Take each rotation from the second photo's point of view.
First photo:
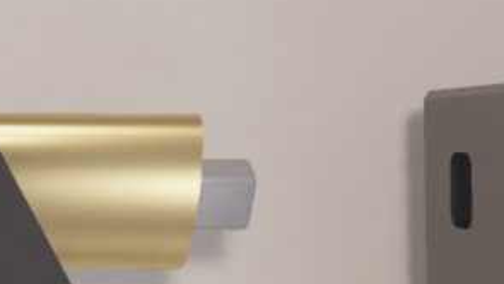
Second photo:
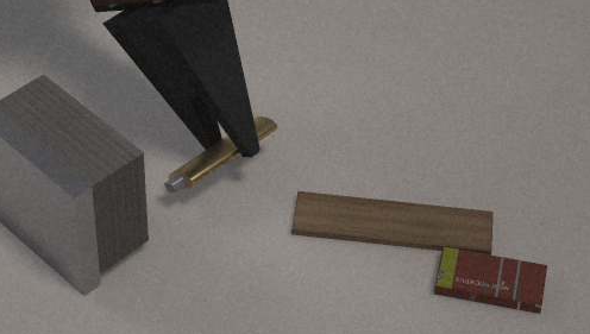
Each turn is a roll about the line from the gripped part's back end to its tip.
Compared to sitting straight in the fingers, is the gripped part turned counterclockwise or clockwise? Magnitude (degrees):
1 deg clockwise
